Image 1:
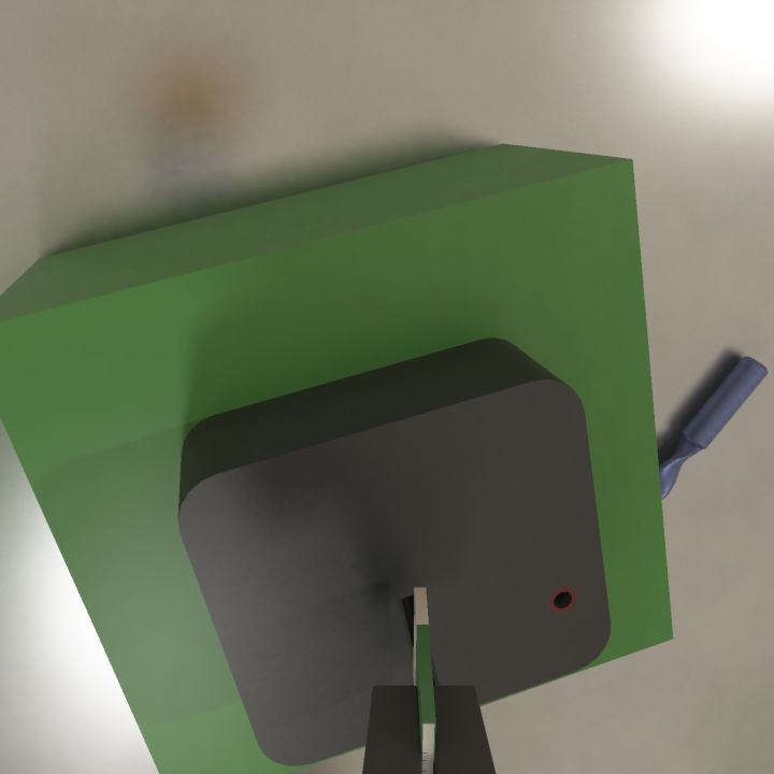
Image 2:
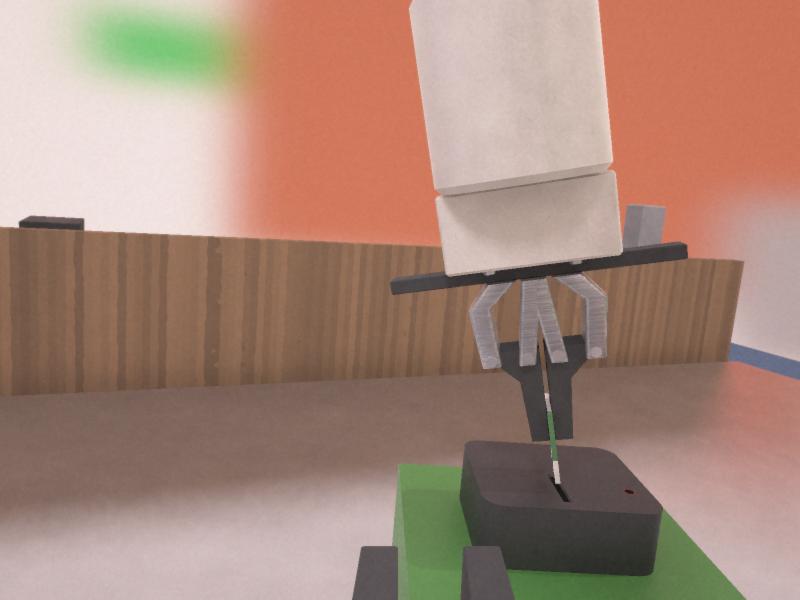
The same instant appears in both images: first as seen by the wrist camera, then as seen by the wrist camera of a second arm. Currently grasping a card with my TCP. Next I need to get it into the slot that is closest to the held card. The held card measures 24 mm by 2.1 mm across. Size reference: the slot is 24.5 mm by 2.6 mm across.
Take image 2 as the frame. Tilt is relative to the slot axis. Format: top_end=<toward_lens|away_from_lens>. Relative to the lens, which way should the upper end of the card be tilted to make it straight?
top_end=away_from_lens
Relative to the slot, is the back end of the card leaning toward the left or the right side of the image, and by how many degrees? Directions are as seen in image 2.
Toward the left side, 12 degrees
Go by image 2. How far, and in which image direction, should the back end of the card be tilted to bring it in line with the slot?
12° to the right
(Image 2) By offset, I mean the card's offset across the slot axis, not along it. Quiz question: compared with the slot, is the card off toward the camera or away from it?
Away from it
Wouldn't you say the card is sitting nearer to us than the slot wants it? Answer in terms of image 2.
No
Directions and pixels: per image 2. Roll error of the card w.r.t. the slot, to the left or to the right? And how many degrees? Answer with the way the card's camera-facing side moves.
left, 12°
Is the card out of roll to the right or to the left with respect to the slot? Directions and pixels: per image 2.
left
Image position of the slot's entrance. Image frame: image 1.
(420, 647)
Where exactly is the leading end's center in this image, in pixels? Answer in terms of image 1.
(419, 638)
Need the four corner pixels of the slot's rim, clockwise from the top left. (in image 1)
(401, 601), (414, 596), (437, 691), (425, 696)
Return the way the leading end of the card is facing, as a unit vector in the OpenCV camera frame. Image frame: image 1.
[0.00, -0.39, 0.92]
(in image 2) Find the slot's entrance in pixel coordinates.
(559, 487)
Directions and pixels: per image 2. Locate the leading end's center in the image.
(556, 471)
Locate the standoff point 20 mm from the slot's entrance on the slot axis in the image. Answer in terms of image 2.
(565, 444)
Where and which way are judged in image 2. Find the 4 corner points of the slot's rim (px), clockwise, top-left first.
(548, 475), (554, 475), (570, 501), (564, 501)
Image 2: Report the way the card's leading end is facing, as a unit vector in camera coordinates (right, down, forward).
[0.15, 0.97, 0.17]
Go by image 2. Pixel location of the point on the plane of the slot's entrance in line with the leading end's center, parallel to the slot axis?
(554, 481)
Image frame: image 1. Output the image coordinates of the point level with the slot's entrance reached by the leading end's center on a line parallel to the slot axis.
(412, 622)
